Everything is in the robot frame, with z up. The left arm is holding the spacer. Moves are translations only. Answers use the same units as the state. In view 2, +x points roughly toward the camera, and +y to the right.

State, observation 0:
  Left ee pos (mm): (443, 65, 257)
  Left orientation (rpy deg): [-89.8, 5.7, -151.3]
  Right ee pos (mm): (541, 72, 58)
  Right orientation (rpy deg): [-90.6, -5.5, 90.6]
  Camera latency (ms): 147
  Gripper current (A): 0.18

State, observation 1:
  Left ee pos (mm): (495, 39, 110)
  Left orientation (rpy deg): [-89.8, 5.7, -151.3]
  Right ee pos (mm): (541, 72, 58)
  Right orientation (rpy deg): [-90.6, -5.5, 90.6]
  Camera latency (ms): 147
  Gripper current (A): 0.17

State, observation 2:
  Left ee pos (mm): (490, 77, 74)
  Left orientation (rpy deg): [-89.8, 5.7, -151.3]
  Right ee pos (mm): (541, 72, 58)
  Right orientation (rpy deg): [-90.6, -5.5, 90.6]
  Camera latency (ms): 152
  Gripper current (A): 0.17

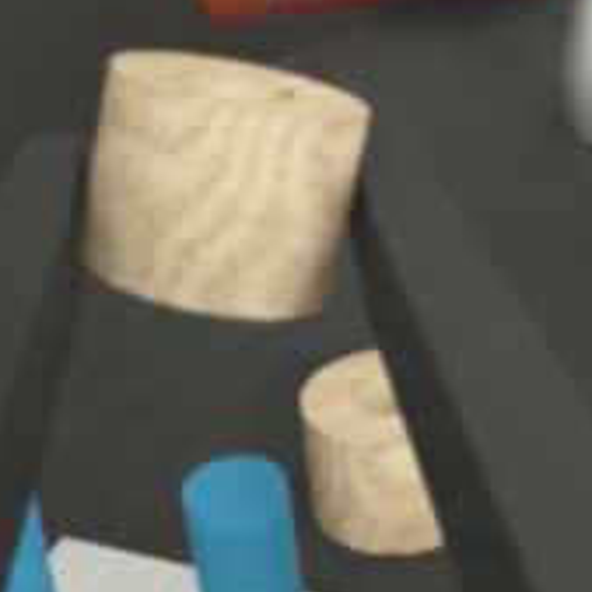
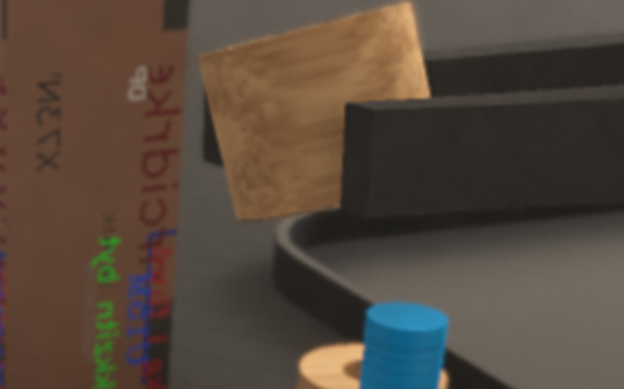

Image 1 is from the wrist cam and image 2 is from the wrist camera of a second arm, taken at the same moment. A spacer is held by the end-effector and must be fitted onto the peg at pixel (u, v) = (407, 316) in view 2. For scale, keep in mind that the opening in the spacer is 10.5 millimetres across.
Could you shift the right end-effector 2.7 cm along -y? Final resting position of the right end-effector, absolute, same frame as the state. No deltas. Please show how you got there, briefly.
Now at (541, 72, 58)
Move by (0, -27, 0)
x: 541 + 0 = 541
y: 72 - 27 = 45
z: 58 + 0 = 58
Answer: (541, 45, 58)
